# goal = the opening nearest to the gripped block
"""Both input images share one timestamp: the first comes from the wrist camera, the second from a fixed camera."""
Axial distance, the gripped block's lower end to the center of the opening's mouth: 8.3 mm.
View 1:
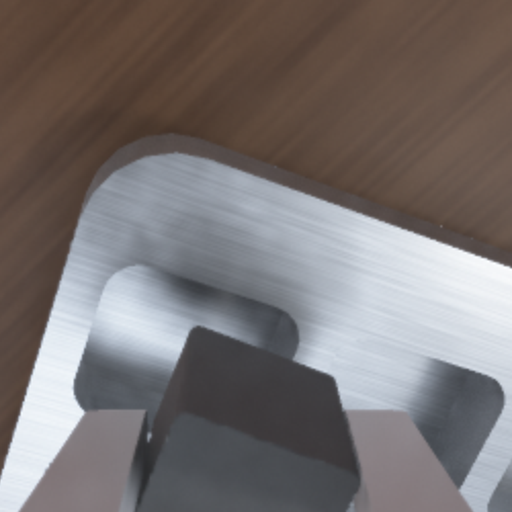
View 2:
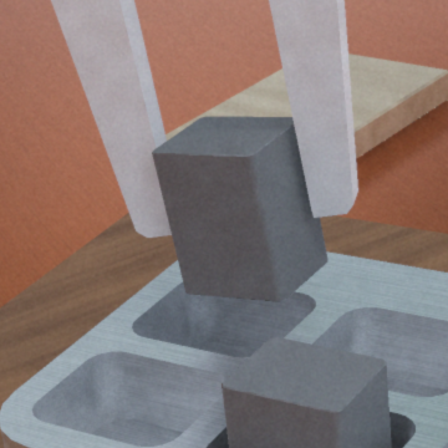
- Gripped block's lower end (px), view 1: (243, 403)
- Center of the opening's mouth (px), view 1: (186, 364)
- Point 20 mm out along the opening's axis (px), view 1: (195, 436)
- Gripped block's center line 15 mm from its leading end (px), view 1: (243, 459)
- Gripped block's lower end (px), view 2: (256, 277)
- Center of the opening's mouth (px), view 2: (223, 315)
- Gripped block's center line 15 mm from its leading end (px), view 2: (238, 193)
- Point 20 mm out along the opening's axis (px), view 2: (211, 208)
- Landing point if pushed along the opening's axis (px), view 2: (261, 320)
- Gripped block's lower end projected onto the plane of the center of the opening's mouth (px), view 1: (237, 375)
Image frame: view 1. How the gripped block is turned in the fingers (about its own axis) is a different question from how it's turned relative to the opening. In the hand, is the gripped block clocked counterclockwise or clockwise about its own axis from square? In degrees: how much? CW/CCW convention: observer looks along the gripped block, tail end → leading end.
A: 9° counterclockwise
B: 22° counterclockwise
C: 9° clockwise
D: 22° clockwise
D
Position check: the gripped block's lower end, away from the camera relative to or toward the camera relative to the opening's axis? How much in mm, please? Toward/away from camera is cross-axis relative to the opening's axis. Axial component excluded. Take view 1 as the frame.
3.0 mm away
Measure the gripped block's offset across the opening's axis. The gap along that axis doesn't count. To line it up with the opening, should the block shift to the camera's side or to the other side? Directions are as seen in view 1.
the camera's side
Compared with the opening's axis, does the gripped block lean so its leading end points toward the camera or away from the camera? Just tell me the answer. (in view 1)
Away
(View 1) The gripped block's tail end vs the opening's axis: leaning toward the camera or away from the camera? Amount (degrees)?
3° toward
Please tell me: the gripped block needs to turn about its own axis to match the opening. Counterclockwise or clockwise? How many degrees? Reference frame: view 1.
1° counterclockwise
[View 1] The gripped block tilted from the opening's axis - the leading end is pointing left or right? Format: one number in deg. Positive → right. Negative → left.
+6
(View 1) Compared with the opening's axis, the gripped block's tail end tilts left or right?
Left
